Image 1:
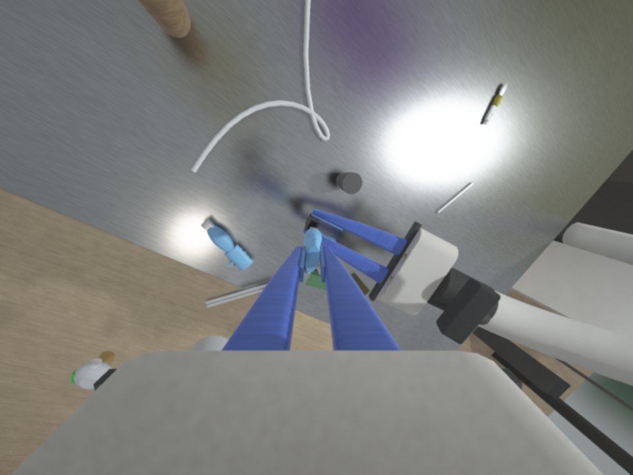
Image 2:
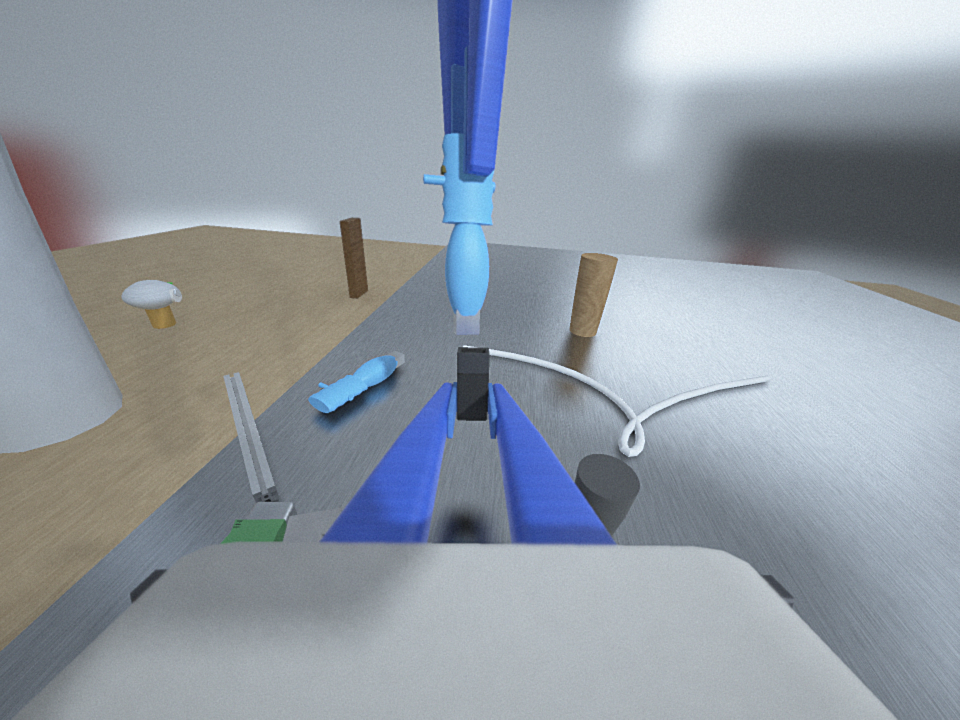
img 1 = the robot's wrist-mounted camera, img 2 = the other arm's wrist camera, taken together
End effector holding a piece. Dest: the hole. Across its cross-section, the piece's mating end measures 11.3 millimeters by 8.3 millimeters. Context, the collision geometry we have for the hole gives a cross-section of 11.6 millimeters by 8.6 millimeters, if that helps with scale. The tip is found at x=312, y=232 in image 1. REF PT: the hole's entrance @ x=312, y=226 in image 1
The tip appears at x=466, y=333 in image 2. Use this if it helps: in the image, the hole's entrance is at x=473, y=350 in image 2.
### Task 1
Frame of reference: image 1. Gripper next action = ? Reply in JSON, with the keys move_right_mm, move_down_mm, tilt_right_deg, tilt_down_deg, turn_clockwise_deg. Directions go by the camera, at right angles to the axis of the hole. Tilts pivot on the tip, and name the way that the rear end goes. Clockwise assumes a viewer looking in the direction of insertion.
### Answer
{"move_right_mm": -0.8, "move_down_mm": -4.6, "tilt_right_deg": 0, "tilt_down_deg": 0, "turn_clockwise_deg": 15}
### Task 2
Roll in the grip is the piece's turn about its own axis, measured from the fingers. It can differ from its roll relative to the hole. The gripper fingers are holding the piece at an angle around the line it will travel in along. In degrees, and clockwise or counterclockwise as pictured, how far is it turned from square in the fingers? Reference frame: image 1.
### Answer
11 degrees, clockwise
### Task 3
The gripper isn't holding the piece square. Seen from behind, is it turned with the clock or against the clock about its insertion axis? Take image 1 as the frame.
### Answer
It's turned with the clock.
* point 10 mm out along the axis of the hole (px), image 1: x=312, y=228
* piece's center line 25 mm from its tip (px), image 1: x=312, y=238
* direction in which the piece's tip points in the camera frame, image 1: [-0.01, -0.27, 0.96]
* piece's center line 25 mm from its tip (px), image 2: x=466, y=281
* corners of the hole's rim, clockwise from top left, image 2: x=462, y=348, x=484, y=348, x=485, y=352, x=461, y=352
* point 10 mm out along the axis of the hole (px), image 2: x=473, y=330
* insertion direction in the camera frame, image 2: [-0.03, 0.96, 0.26]
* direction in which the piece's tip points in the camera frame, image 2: [-0.03, 0.96, 0.26]
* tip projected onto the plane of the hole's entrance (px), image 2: x=465, y=351
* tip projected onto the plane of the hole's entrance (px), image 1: x=312, y=230
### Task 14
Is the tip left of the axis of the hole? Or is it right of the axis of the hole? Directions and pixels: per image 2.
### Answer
left
